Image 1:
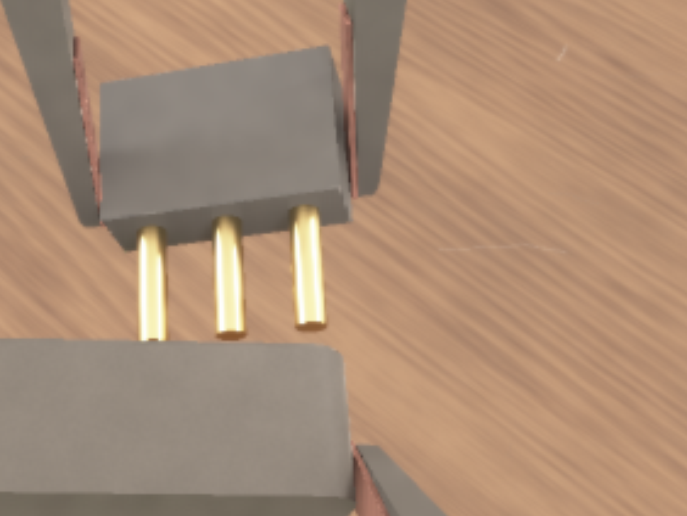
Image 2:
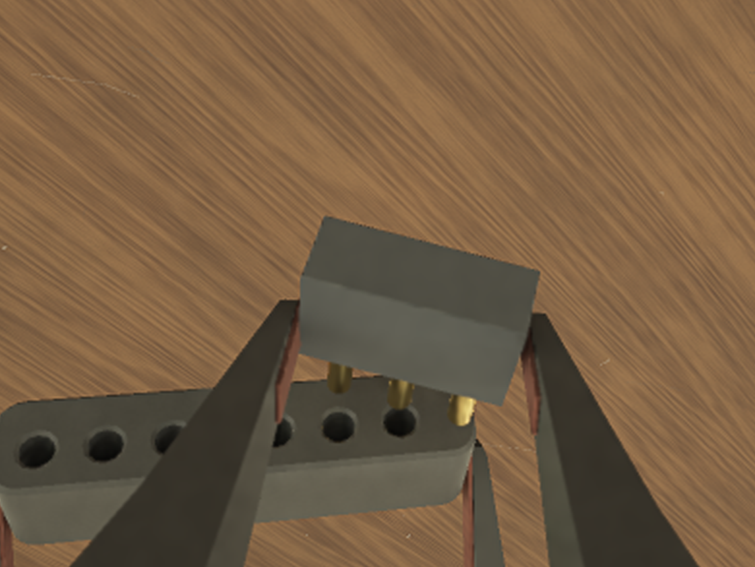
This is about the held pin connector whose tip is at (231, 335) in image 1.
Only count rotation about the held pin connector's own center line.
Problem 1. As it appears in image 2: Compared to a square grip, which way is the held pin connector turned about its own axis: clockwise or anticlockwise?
Clockwise
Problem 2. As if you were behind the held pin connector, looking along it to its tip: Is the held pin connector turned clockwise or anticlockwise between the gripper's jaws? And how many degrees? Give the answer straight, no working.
11° clockwise
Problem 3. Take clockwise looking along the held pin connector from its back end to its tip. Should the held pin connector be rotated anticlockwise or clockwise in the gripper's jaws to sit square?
Anticlockwise
